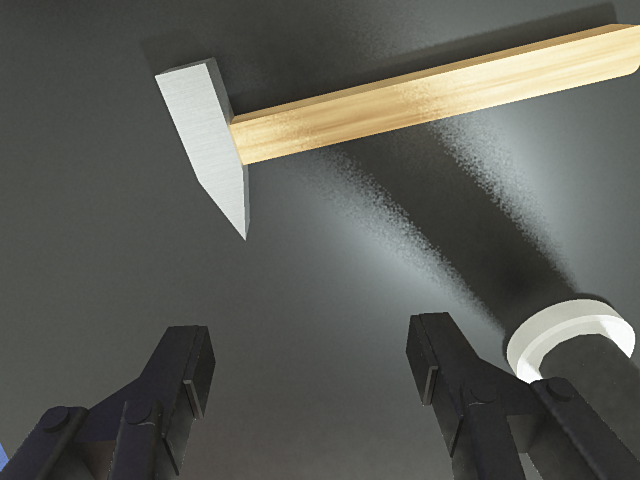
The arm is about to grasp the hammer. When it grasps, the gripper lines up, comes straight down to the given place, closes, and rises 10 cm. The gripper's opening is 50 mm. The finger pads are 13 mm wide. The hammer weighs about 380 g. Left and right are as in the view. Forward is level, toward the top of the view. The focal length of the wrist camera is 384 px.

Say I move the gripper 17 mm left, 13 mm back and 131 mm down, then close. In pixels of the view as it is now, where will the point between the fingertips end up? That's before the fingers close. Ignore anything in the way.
[272, 183]

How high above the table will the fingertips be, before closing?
13 mm

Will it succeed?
No.
